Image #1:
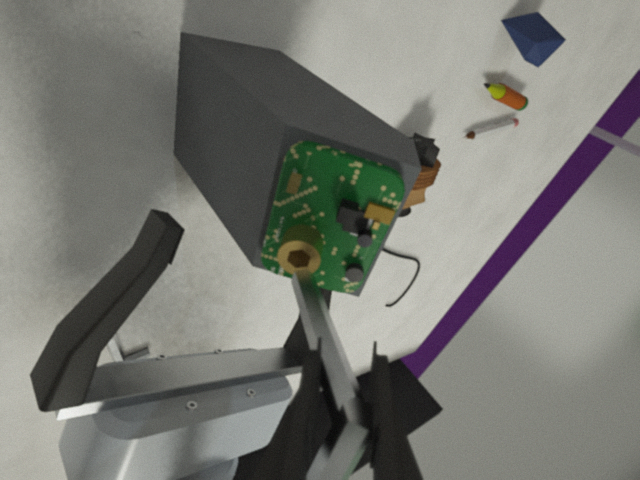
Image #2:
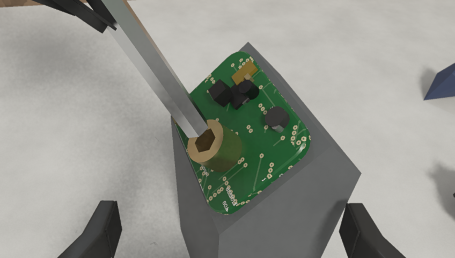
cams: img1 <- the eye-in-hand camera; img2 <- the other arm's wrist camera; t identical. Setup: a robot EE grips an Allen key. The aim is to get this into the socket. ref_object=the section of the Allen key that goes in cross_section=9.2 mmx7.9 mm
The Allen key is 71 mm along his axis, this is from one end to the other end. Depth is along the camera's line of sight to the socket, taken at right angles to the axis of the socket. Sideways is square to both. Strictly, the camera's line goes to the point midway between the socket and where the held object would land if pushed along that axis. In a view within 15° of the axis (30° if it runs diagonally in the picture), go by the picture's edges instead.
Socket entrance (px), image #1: (298, 258)
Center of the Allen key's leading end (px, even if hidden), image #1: (302, 277)
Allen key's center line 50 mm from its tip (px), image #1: (335, 375)
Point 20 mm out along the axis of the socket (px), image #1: (290, 293)
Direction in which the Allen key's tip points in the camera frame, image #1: [-0.24, -0.44, 0.86]
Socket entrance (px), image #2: (204, 140)
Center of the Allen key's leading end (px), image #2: (198, 129)
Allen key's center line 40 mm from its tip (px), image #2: (130, 34)
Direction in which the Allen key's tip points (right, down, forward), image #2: [0.44, 0.68, 0.58]
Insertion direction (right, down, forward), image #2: [0.59, 0.38, 0.71]
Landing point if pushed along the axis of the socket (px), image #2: (212, 138)
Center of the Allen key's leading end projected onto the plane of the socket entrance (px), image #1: (305, 264)
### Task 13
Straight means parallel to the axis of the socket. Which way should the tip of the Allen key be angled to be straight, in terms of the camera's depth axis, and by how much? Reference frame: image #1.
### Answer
Toward the camera, 12°
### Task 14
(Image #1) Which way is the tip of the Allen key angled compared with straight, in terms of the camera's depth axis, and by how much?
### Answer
Away from the camera, 12°
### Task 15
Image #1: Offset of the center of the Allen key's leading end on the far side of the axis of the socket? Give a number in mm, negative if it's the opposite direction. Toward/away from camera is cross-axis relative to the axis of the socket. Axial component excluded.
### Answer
+2.0
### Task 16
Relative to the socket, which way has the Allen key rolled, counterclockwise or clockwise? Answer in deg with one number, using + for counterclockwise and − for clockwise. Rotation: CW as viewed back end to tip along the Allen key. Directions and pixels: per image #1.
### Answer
-5
